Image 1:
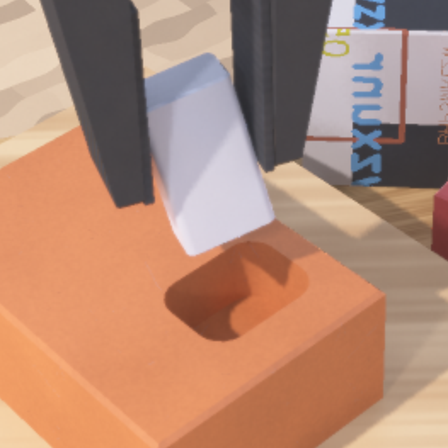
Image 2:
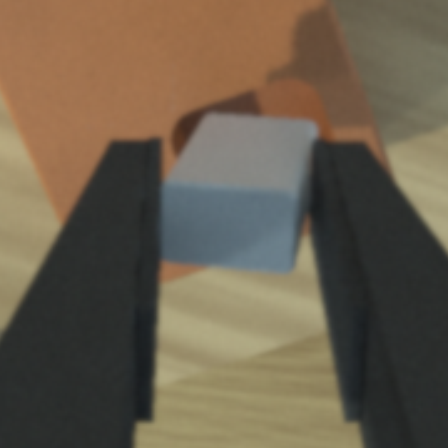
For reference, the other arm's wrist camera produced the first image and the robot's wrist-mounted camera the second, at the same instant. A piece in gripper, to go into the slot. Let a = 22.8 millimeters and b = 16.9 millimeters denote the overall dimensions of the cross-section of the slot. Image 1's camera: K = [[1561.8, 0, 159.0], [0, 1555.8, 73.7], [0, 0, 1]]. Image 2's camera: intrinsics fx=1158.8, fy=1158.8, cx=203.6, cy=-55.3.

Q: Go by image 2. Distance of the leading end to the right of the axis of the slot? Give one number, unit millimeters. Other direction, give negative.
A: 1
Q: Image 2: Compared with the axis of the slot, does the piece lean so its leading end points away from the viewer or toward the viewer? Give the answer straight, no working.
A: away
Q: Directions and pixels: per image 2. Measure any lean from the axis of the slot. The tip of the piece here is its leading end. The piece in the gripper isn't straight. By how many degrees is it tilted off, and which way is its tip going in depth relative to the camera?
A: 10°, tip away from the camera
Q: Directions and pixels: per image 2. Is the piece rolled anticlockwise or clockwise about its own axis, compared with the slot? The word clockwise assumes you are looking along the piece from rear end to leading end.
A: clockwise
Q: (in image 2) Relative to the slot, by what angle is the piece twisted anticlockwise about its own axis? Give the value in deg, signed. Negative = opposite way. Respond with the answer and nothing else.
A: -21
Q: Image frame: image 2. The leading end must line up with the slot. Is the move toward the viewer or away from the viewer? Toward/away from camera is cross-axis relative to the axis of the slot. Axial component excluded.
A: away
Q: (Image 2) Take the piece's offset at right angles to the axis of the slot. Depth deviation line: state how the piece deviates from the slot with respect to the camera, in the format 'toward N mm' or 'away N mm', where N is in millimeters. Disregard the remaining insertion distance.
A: toward 4 mm
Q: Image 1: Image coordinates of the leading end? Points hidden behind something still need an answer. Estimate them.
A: (224, 225)
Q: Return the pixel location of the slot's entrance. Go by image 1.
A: (236, 289)
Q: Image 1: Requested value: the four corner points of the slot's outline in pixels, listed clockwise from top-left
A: (151, 297), (252, 233), (321, 282), (219, 351)
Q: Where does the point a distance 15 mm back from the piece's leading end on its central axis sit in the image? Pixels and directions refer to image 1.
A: (199, 152)
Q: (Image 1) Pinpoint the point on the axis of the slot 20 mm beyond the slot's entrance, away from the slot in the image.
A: (232, 198)
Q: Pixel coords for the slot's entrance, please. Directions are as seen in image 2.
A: (254, 145)
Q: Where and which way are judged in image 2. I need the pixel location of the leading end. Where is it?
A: (259, 150)
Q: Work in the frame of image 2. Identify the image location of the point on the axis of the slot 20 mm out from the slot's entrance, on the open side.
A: (262, 215)
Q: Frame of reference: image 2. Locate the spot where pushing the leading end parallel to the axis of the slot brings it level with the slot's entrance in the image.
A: (255, 117)
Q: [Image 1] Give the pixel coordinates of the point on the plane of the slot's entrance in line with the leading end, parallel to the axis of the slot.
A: (226, 272)
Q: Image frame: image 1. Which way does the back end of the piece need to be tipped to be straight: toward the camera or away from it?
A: The back end needs to be tipped toward the camera.
